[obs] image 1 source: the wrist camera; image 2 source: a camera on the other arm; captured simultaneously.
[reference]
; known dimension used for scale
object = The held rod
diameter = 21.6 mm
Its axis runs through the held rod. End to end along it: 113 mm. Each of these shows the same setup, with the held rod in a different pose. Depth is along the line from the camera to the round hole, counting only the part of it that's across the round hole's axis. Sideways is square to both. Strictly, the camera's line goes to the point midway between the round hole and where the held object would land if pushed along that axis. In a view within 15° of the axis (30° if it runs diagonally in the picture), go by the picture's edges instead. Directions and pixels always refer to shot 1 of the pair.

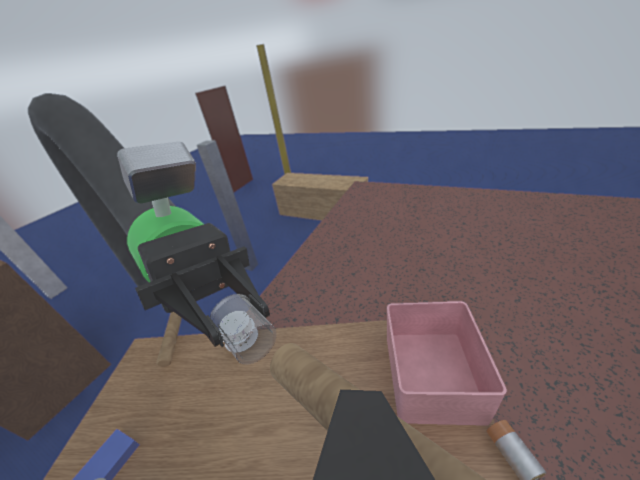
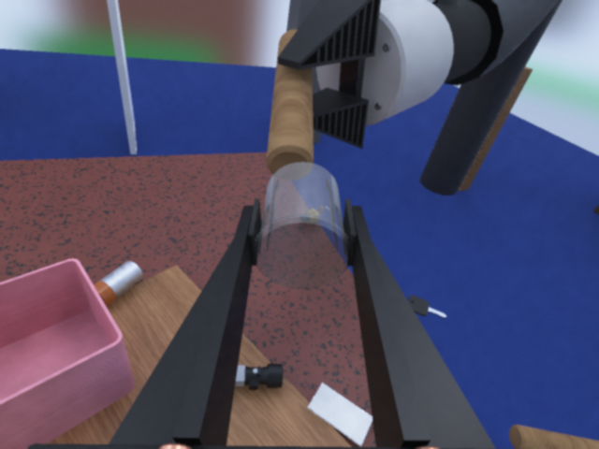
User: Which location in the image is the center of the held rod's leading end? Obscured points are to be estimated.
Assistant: (284, 359)

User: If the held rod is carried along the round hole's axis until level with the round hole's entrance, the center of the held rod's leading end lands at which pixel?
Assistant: (265, 339)

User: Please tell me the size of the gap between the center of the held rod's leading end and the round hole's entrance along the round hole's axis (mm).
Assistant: 21 mm

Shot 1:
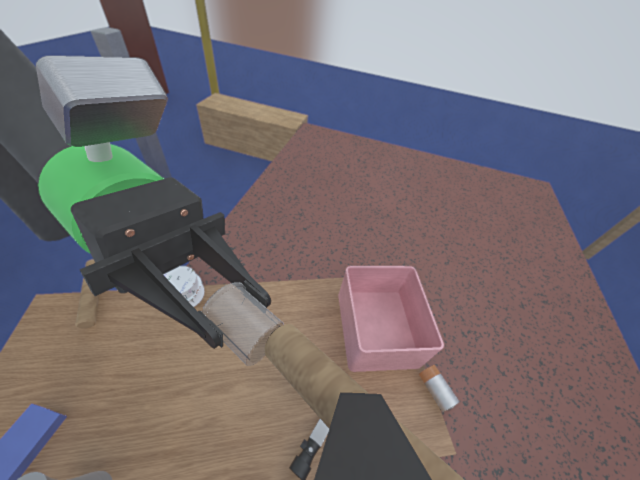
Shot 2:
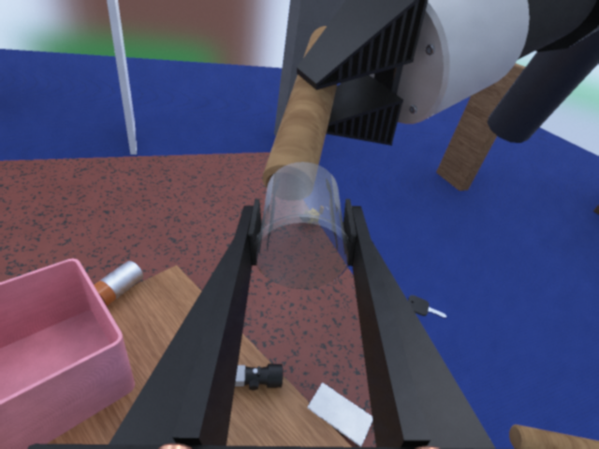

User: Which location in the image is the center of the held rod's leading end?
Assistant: (279, 339)

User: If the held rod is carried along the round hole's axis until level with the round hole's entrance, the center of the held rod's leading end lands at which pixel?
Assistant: (275, 335)

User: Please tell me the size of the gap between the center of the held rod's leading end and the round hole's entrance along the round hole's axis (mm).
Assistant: 3 mm

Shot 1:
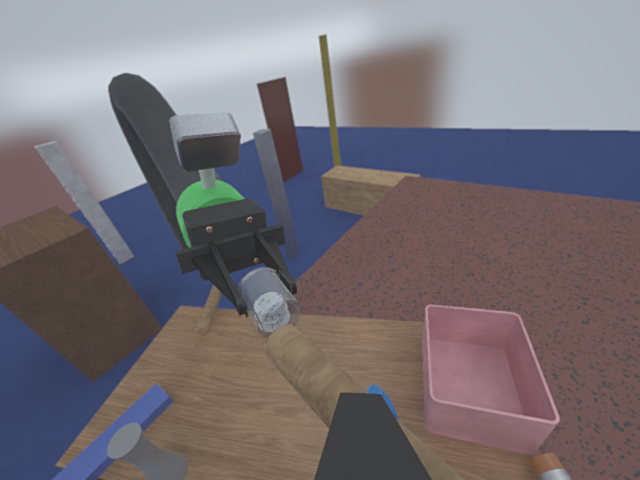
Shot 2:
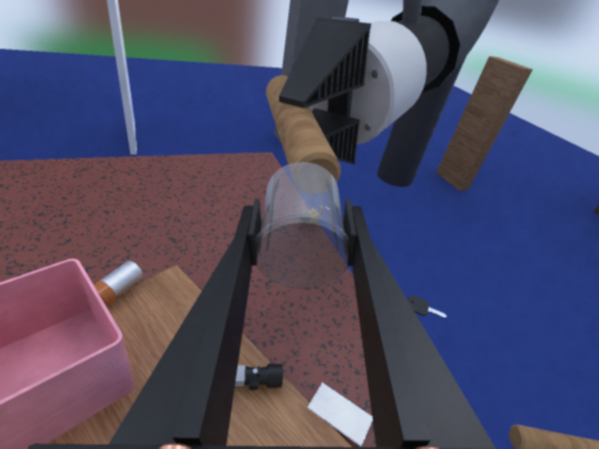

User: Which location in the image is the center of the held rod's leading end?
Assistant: (279, 339)

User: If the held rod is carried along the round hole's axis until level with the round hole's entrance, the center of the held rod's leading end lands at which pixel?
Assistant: (270, 323)

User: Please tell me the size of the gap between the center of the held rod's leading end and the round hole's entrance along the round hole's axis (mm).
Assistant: 14 mm

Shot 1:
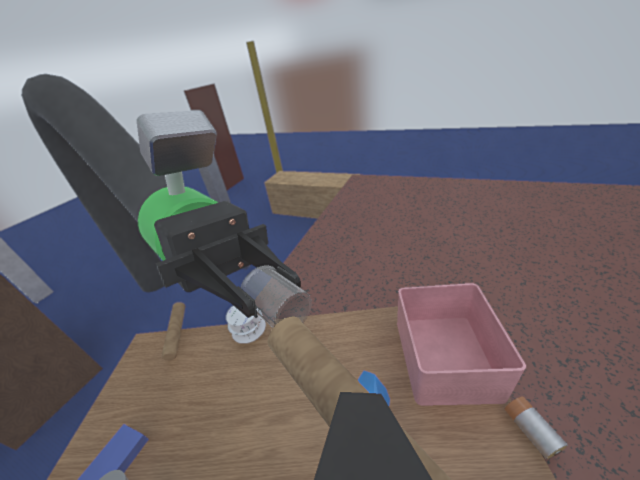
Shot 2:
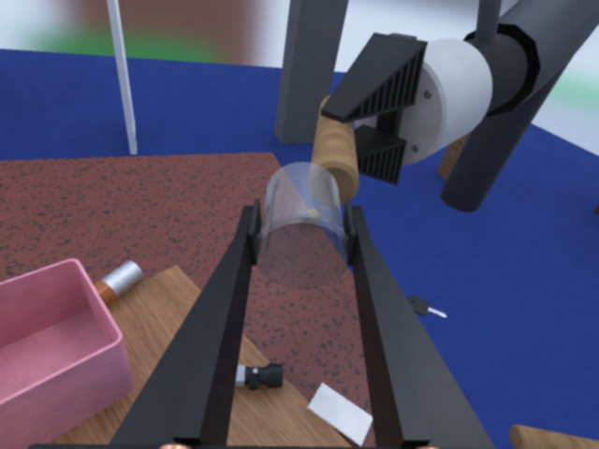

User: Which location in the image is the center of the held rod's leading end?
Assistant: (282, 330)

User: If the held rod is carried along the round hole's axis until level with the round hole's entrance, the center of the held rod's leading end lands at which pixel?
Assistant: (276, 325)

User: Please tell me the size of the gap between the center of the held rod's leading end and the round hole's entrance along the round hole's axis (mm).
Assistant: 6 mm

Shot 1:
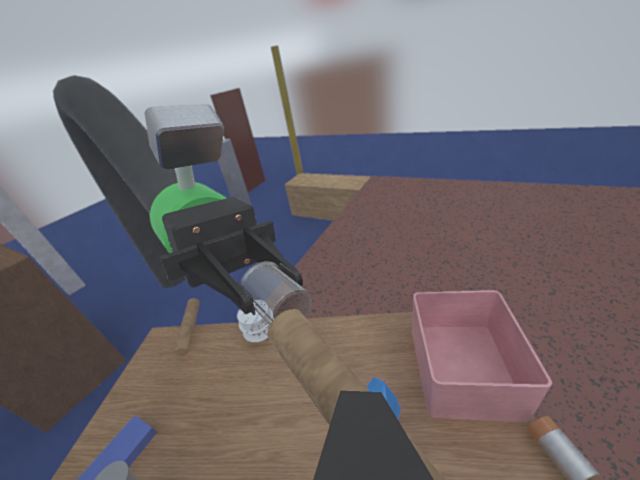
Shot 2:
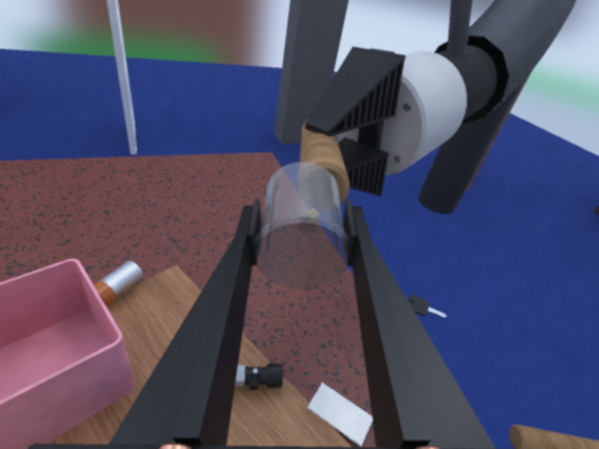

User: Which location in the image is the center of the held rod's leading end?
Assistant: (282, 322)

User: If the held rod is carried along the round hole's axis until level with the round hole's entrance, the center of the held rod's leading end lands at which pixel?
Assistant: (279, 319)

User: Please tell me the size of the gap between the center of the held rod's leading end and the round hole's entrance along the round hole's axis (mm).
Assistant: 3 mm

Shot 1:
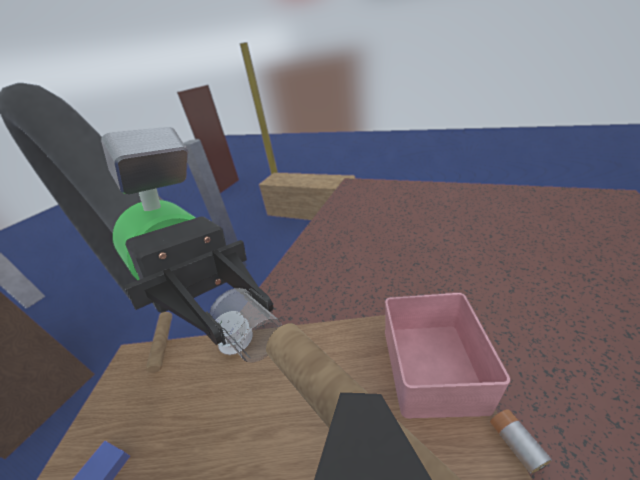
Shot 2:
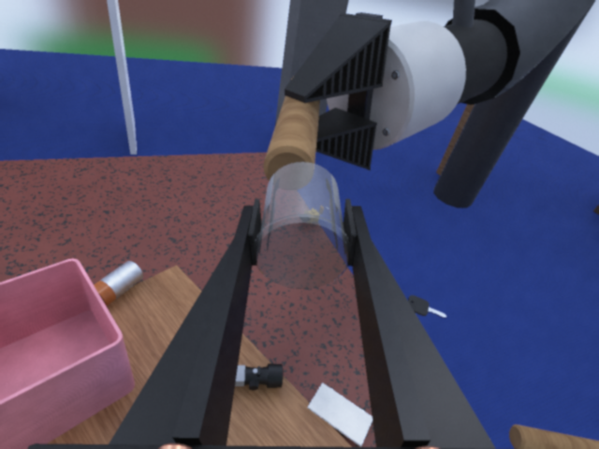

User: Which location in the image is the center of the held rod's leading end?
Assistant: (280, 338)

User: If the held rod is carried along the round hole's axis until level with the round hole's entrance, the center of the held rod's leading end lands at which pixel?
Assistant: (270, 329)

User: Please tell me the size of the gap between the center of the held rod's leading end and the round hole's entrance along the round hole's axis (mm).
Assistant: 10 mm
